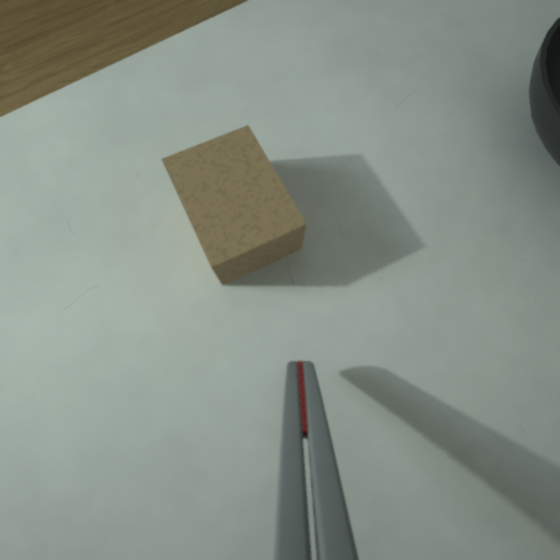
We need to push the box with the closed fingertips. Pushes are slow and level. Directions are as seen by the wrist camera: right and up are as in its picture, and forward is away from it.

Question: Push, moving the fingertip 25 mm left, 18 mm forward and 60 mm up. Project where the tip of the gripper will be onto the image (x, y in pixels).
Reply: (248, 237)

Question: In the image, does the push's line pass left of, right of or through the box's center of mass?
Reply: Through it

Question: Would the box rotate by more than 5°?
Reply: No.
